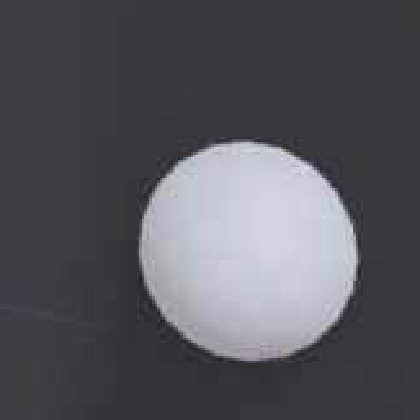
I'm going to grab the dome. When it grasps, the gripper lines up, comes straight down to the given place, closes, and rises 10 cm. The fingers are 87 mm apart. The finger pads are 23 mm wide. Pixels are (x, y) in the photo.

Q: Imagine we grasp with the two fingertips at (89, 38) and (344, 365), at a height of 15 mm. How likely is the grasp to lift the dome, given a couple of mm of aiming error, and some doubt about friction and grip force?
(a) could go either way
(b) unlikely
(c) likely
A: a
